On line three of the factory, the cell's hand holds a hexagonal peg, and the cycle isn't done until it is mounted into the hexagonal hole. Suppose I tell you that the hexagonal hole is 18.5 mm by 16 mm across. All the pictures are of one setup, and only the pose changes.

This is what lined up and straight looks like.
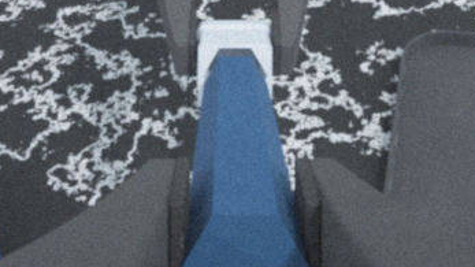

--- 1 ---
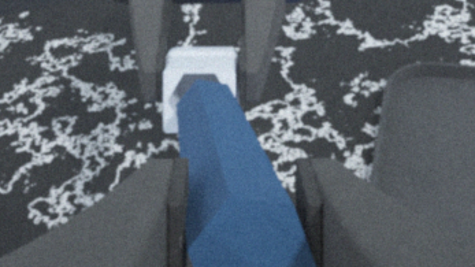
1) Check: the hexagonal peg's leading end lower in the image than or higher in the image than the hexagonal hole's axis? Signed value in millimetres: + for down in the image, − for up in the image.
-0.7
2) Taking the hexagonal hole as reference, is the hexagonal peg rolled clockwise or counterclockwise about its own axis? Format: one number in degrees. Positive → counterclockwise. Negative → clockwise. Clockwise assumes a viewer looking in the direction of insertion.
-10.1
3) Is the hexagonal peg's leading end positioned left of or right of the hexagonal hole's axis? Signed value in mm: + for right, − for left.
2.8
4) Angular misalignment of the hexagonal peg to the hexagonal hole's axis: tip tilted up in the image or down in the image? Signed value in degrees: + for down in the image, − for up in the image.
2.1
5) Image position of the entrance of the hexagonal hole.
(199,100)
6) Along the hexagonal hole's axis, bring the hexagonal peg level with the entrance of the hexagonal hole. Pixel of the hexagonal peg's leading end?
(208,98)

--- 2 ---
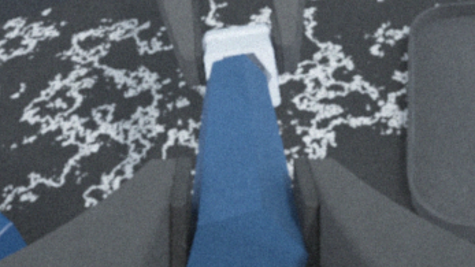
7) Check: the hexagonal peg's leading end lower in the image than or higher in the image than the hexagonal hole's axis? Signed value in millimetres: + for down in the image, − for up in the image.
-4.3
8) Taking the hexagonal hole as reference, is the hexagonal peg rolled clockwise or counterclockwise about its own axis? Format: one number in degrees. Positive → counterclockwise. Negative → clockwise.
7.2
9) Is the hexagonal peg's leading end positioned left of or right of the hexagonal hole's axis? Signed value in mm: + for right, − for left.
-2.4
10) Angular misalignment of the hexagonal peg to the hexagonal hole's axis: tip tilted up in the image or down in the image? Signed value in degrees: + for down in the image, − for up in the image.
0.0
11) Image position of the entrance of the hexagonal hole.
(242,80)
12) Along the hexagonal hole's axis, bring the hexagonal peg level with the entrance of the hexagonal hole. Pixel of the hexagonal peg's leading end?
(234,65)

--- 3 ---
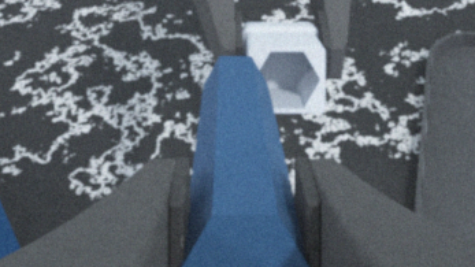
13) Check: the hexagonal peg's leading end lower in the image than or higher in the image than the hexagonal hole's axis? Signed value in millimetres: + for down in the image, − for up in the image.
0.4
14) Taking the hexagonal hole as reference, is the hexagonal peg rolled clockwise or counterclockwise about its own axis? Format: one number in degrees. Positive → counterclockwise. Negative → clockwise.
0.0
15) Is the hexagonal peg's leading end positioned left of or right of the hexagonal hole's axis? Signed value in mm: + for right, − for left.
-14.3
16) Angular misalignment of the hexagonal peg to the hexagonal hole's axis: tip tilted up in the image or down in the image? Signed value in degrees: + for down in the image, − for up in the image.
0.0
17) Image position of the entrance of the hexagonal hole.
(287,79)
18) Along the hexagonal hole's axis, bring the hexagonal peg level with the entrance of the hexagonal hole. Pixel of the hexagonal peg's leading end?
(235,81)

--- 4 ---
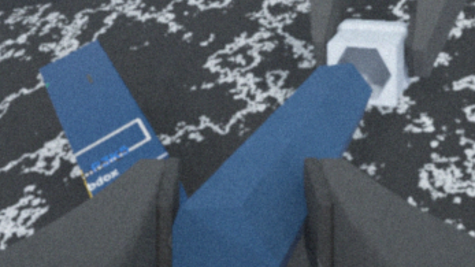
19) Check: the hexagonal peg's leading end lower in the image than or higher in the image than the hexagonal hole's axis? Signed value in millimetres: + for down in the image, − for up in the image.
-1.7
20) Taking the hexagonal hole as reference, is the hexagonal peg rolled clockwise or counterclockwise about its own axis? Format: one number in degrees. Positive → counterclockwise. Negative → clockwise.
9.6
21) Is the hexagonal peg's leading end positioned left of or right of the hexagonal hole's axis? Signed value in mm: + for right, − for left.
-1.1
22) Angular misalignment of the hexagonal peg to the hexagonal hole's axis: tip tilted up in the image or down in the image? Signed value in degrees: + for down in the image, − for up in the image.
1.7
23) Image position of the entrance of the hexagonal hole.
(361,73)
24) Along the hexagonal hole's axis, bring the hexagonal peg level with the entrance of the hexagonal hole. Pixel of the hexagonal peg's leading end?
(358,67)

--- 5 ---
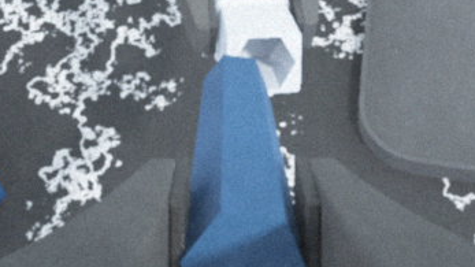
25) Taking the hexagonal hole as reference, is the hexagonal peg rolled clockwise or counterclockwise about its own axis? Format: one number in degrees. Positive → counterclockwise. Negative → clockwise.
-9.1
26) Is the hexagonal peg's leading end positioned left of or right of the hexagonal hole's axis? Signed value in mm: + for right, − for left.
-9.2
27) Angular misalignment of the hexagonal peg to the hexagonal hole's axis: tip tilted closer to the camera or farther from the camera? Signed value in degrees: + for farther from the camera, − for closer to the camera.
14.3
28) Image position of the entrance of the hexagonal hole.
(264,63)
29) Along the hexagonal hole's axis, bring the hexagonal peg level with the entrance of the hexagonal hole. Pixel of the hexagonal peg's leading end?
(233,73)

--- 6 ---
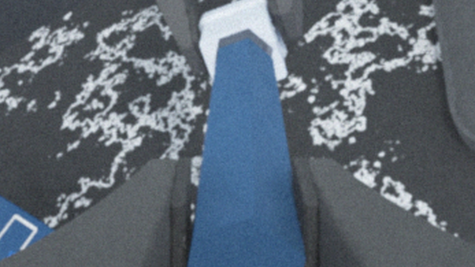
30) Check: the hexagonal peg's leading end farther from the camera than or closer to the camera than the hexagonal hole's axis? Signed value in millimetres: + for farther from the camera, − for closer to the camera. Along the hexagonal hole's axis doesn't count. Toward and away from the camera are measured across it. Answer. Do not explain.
-0.3
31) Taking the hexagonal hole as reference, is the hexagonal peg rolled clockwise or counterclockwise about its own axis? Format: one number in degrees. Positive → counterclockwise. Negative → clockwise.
0.0
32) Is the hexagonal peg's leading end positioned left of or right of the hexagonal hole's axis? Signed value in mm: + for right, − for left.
-0.1
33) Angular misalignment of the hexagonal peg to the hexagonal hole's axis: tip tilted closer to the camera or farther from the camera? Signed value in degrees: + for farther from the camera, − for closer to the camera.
0.0
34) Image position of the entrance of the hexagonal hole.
(243,59)
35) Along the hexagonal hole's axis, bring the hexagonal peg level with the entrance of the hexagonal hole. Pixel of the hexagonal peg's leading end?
(242,58)

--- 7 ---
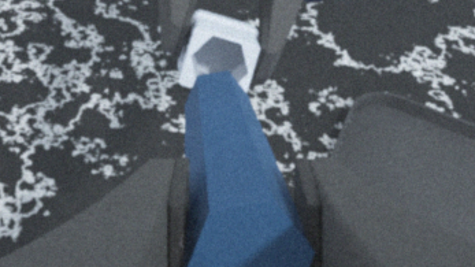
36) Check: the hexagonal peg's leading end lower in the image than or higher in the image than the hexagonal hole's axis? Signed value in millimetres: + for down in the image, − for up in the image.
5.0
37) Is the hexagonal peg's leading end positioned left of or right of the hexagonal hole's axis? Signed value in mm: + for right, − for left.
-1.2
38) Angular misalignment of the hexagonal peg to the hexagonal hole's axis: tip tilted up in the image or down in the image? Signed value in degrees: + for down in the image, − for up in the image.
1.8
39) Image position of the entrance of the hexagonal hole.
(219,64)
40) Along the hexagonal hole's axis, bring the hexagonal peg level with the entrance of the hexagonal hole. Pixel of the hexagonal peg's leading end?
(215,81)
